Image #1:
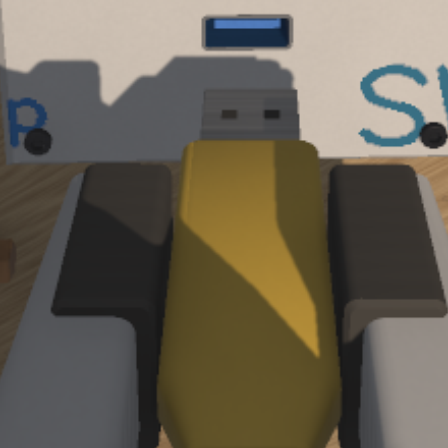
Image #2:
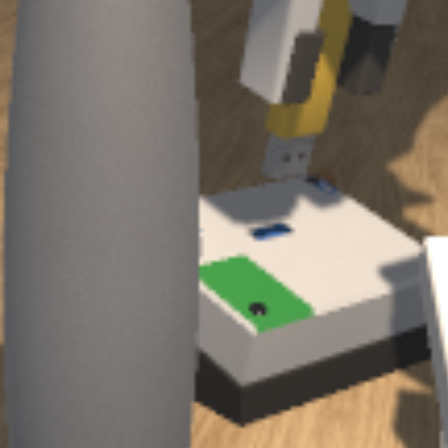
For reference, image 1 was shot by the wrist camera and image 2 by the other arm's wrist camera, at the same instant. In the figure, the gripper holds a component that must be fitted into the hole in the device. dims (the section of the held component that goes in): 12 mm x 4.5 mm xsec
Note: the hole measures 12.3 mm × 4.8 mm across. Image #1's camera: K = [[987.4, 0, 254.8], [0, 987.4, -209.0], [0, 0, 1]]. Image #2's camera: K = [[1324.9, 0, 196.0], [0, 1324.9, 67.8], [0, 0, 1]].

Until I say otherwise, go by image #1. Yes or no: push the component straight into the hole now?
Yes. It's lined up and straight, so slide it straight in.
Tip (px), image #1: (250, 102)
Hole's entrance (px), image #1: (247, 32)
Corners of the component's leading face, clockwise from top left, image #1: (204, 87), (297, 87), (296, 117), (204, 117)
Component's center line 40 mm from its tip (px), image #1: (249, 364)
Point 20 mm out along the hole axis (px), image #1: (251, 115)
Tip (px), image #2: (283, 173)
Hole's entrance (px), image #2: (270, 231)
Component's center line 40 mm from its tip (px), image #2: (318, 27)
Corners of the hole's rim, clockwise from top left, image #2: (247, 231), (282, 223), (294, 231), (259, 240)
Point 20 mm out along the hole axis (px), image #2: (285, 163)
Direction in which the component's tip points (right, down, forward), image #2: [-0.19, 0.92, 0.35]
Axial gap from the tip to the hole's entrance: 17.3 mm
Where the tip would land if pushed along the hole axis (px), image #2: (271, 231)
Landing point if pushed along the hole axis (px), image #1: (247, 32)

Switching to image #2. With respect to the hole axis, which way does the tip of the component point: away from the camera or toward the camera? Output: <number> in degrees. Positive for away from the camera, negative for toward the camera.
-1
